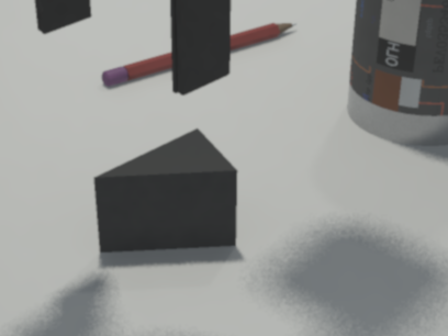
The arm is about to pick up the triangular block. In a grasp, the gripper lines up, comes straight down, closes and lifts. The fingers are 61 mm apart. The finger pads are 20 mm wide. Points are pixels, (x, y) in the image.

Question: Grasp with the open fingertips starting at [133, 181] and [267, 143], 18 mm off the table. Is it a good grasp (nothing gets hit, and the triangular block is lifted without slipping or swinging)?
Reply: No.
